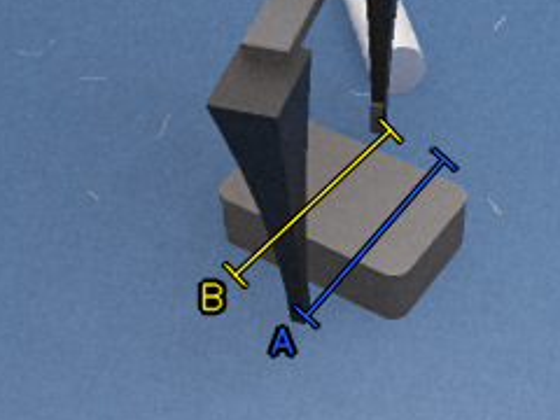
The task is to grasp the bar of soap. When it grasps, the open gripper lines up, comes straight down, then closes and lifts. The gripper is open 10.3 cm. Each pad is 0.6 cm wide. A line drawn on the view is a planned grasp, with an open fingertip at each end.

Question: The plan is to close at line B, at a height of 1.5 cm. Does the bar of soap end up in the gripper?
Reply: Yes
